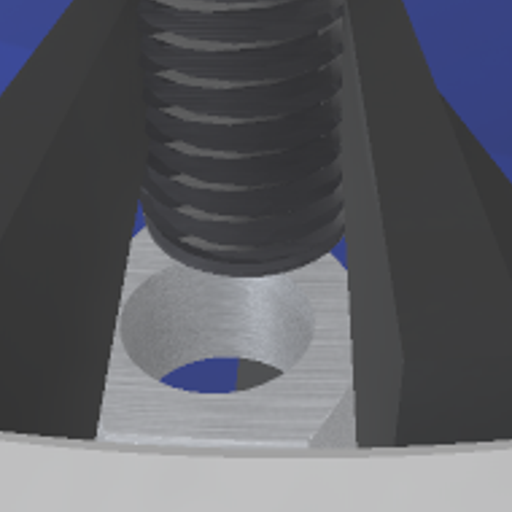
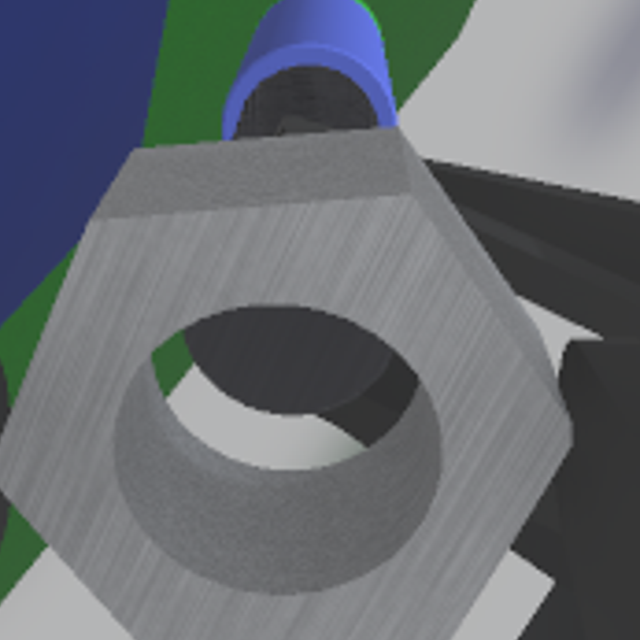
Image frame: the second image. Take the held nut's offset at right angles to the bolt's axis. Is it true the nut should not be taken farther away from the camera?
No
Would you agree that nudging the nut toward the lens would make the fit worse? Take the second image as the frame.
Yes
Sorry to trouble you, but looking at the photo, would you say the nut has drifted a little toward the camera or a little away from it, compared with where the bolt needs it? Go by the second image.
toward
